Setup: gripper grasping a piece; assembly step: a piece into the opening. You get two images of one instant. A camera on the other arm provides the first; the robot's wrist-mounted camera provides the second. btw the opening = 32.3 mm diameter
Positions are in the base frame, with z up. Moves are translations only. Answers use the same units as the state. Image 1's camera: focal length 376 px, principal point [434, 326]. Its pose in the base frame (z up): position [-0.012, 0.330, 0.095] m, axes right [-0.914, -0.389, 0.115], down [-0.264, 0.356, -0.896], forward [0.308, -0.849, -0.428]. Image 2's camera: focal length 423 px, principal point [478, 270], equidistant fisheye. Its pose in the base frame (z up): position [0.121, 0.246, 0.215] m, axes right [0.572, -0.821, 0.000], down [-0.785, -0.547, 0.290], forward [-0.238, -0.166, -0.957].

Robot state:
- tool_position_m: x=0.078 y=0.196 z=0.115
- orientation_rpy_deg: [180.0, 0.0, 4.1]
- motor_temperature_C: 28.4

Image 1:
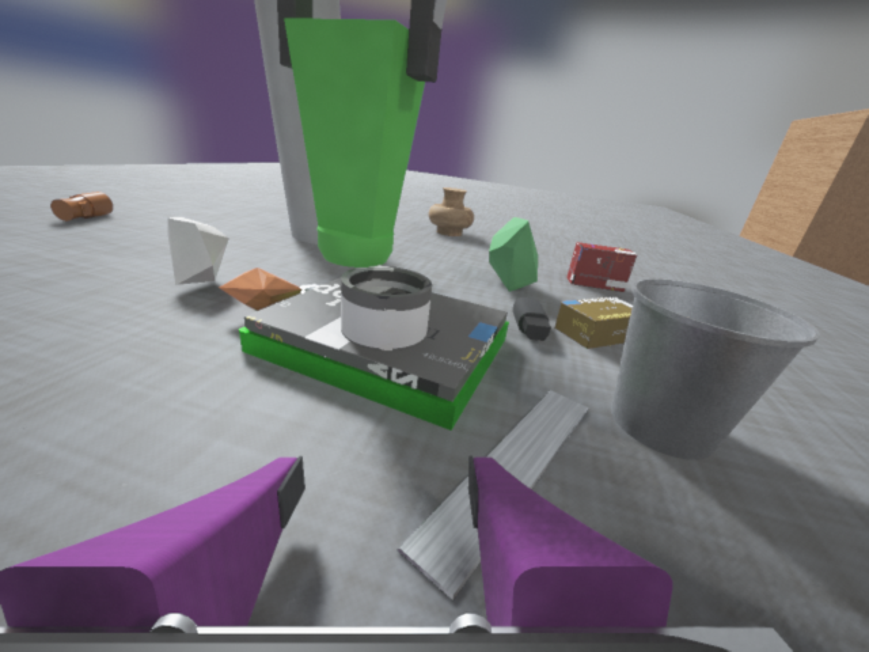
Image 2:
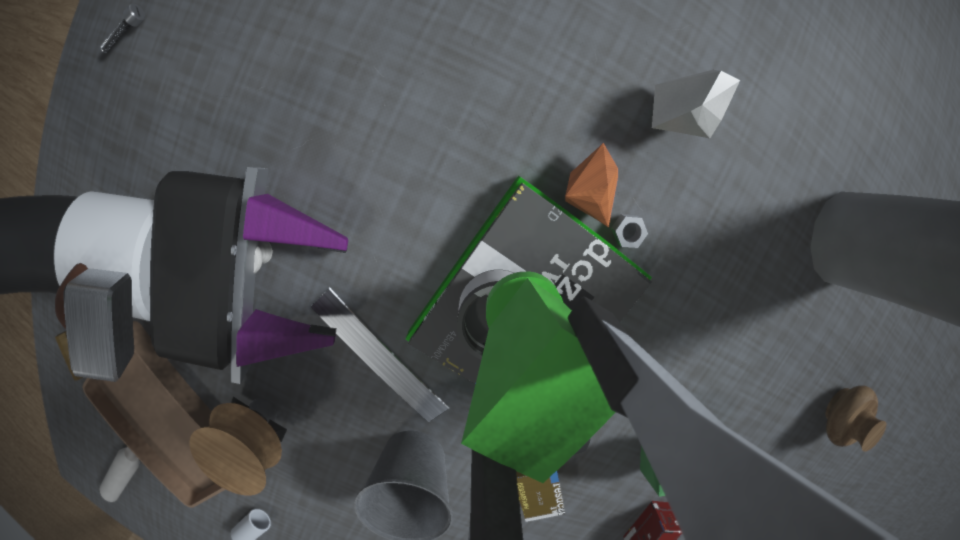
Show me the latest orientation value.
[180.0, 0.0, 4.1]
